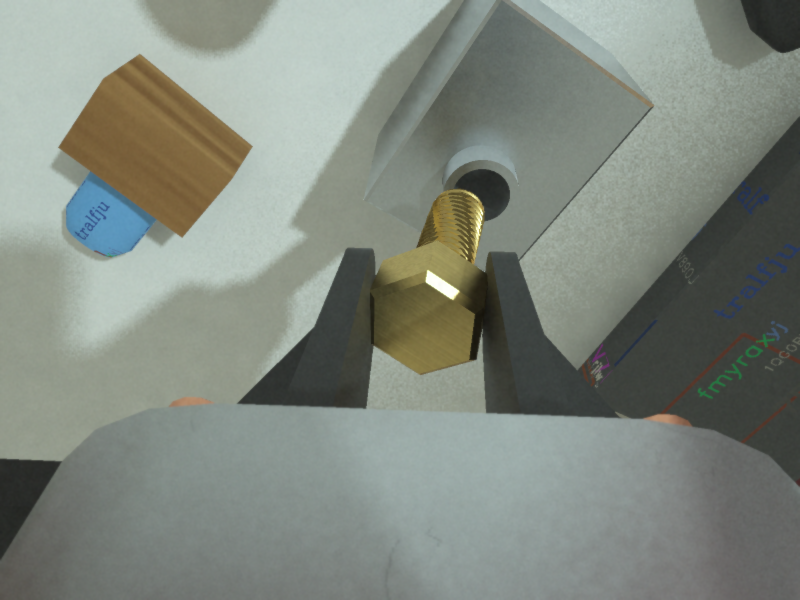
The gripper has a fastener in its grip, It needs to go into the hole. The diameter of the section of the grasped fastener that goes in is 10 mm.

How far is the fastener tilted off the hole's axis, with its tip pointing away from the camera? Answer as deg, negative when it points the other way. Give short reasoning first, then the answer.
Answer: Tip at x=458, y=212
30 mm back along its center line: x=430, y=304
If it were straight, that would be at x=462, y=306
The difference has a component of 3.4 px closer to the camera
At about 5.73 px/mm, that's 3.4 / 5.73 = 0.6 mm
Its back end leans asin(0.6 / 30) = 1° that way, so its tip points farther from the camera
So: 1

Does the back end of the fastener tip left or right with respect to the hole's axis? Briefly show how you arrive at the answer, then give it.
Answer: Tip at x=458, y=212
30 mm back along its center line: x=430, y=304
If it were straight, that would be at x=462, y=306
The difference has a component of 31.6 px left
At about 6.95 px/mm, that's 31.6 / 6.95 = 4.5 mm
Its back end leans asin(4.5 / 30) = 9° that way, so its tip points right
So: Left

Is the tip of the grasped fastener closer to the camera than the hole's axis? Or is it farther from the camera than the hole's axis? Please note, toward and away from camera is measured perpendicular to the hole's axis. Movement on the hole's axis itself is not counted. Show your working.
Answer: Tip at x=458, y=212, hole at x=481, y=196
Gap along the axis ≈ 7.5 mm
Pushed straight in, it lands at x=457, y=194
Its miss has a component of 3.3 px closer to the camera
Scale that way ≈ 4.81 px/mm
Offset = 3.3 / 4.81 = 0.7 mm
So: Closer
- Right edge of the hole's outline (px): x=510, y=193
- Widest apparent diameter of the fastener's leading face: 53 px
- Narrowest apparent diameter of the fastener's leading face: 47 px
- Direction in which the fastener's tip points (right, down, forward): [0.20, -0.55, 0.81]
